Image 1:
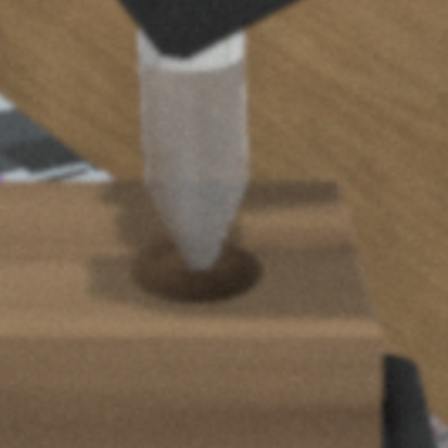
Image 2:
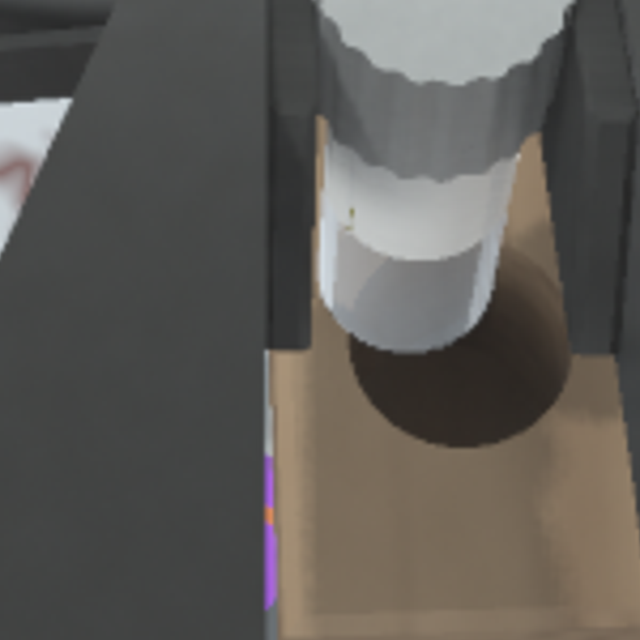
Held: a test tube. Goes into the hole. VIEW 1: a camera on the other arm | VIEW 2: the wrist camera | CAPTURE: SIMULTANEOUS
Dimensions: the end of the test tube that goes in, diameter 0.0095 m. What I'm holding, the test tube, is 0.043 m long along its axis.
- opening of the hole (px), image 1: [195, 269]
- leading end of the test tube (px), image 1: [199, 263]
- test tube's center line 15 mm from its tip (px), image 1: [194, 113]
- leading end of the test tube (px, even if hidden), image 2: [397, 331]
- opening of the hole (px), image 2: [461, 339]
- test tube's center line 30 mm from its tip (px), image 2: [428, 93]
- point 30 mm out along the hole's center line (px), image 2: [495, 130]
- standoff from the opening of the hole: 2.5 mm
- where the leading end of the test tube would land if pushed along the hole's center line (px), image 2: [396, 346]
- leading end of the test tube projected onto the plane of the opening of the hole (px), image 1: [199, 288]
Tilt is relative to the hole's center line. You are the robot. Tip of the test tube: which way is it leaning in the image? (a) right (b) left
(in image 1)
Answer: a
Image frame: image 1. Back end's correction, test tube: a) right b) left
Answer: a
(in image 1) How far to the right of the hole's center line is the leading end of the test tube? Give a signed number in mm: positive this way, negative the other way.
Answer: 0.4
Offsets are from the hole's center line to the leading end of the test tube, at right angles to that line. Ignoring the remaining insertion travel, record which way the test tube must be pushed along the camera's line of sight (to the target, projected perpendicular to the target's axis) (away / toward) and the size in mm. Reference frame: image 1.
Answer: Away, 3.7 mm
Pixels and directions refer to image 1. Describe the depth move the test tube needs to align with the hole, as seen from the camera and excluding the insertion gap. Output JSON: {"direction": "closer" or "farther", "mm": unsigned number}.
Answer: {"direction": "farther", "mm": 3.7}
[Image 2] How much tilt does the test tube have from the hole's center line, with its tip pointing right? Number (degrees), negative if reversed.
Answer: -0.3
